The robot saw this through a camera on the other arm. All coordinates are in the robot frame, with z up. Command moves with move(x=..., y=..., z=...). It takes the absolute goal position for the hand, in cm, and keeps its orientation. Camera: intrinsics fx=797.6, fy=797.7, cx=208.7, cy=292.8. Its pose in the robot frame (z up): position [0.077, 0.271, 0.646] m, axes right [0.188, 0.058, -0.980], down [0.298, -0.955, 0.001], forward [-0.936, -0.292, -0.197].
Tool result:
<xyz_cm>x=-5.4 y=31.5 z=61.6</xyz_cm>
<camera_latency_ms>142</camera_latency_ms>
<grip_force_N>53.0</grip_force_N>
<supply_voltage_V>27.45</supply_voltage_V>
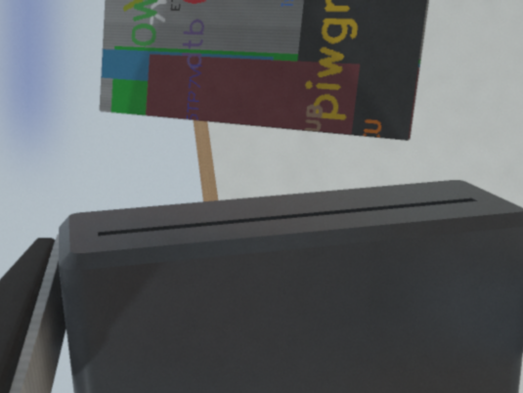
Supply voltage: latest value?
27.45 V

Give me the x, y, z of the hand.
x=-5.4 y=31.5 z=61.6
